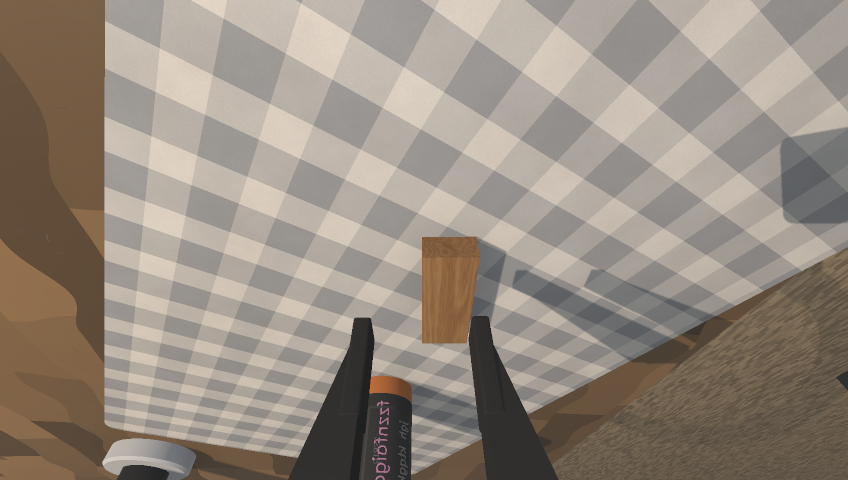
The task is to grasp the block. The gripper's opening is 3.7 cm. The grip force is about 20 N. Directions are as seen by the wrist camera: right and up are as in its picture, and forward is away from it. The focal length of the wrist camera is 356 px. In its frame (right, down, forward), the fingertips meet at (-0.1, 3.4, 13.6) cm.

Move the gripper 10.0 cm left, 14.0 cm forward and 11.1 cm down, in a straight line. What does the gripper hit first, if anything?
Nothing

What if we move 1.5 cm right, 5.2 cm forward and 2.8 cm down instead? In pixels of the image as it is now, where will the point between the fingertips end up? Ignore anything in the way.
(450, 356)

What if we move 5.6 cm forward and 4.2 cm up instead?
(422, 224)
